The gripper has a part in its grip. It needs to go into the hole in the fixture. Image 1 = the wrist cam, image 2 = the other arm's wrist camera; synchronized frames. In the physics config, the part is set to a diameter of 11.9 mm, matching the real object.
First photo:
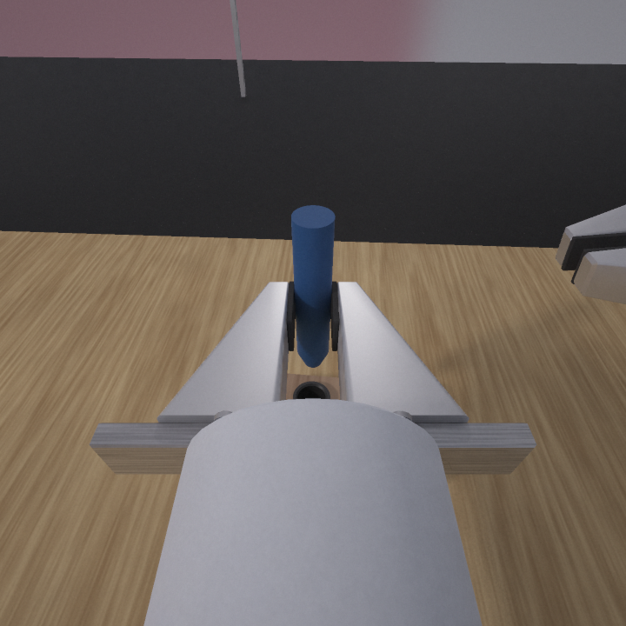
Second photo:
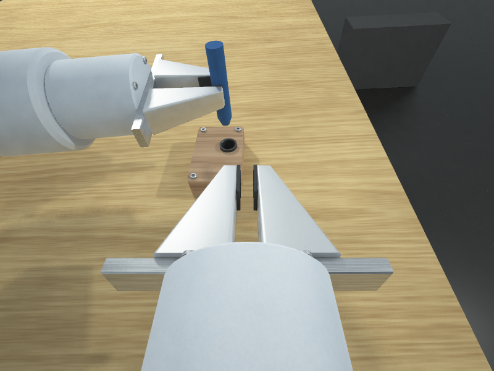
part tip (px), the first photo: (312, 360)
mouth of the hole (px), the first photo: (311, 396)
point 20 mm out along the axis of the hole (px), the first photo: (311, 368)
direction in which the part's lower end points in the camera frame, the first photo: [0.00, 0.71, 0.71]
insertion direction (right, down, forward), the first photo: [0.00, 0.71, 0.70]
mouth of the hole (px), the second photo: (228, 144)
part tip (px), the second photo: (225, 123)
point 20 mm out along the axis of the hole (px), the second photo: (225, 127)
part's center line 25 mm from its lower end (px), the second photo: (221, 97)
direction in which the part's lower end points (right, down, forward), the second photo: [0.05, 0.61, 0.79]
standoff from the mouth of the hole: 24 mm
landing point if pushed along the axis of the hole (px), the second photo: (228, 144)
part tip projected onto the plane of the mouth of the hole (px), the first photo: (312, 395)
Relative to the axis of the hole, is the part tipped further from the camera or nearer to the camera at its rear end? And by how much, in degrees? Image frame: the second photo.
0°
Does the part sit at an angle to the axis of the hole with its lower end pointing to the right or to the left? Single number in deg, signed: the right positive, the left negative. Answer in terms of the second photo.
0
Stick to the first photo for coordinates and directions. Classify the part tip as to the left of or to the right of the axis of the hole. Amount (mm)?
right, 1 mm
